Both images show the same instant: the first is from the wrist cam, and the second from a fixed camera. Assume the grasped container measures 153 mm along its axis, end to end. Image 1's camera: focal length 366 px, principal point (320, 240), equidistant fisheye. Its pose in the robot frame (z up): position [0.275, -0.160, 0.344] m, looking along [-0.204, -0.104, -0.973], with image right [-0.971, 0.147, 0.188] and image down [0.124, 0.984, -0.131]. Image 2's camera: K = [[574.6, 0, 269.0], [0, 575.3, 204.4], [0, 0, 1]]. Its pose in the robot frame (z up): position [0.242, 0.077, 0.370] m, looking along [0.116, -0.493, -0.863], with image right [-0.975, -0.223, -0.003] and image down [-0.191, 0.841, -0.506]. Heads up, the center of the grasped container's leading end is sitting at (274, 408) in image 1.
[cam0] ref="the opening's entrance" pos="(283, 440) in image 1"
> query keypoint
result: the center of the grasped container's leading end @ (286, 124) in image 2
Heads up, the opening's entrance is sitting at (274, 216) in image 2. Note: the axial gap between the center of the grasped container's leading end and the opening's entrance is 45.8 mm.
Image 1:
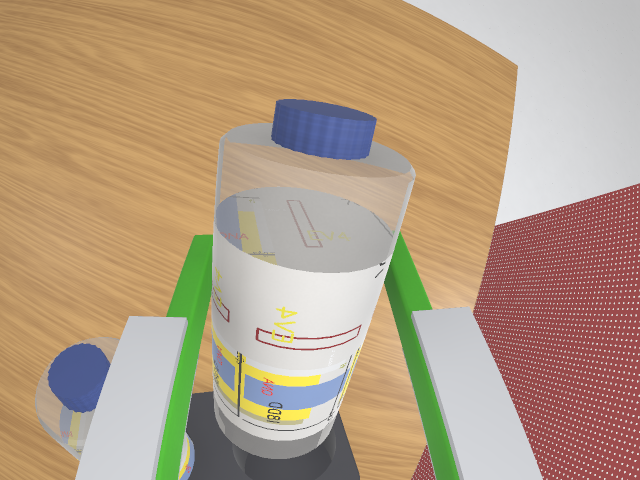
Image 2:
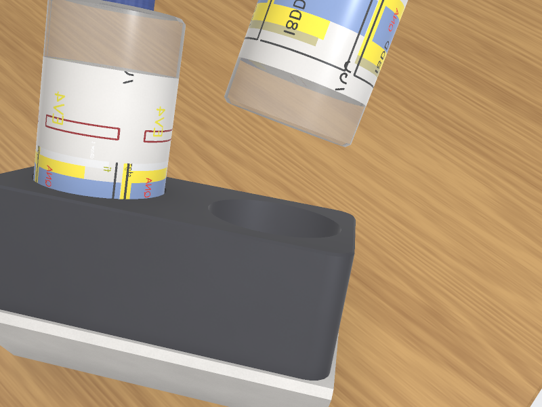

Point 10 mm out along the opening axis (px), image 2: (278, 197)
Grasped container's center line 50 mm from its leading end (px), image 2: (324, 23)
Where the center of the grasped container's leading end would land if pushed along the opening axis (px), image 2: (270, 216)

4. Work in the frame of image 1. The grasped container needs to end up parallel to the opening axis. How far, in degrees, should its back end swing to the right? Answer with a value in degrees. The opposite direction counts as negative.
-10
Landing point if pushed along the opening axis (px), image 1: (280, 441)

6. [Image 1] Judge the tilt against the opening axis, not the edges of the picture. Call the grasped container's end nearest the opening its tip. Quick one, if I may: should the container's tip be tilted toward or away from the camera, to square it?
Away
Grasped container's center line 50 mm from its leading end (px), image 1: (284, 346)

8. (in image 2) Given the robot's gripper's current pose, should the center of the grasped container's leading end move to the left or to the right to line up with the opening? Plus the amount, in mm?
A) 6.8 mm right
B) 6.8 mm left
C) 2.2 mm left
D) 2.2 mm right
D
